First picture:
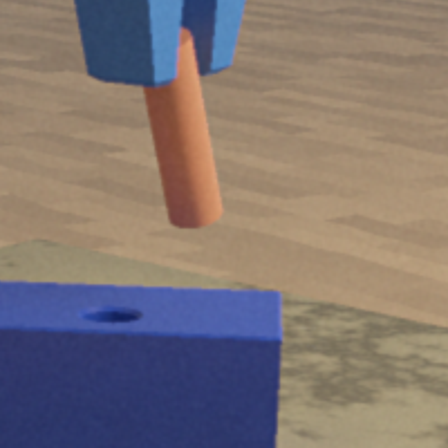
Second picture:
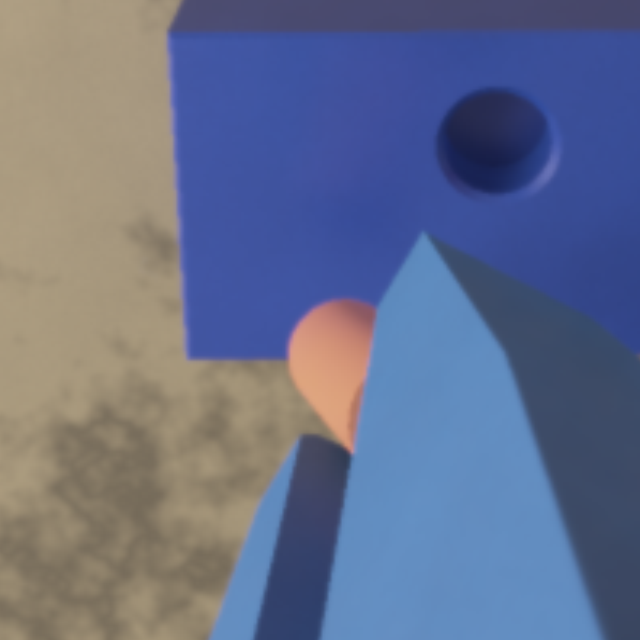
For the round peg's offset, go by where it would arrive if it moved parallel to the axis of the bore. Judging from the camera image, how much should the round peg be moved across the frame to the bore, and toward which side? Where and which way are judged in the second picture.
16 mm toward the right
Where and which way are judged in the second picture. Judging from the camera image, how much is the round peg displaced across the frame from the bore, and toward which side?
16 mm toward the left
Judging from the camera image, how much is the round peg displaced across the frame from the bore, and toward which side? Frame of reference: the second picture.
16 mm toward the left
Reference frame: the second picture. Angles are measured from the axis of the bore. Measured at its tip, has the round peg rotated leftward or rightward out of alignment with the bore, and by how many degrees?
Leftward, 11°
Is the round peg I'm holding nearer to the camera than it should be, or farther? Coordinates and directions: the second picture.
It's farther than it should be.
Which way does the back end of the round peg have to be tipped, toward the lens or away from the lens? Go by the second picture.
Away from the lens
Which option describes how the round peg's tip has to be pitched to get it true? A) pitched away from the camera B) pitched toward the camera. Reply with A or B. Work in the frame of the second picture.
B
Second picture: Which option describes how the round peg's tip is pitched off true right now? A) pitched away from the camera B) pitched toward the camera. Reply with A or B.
A
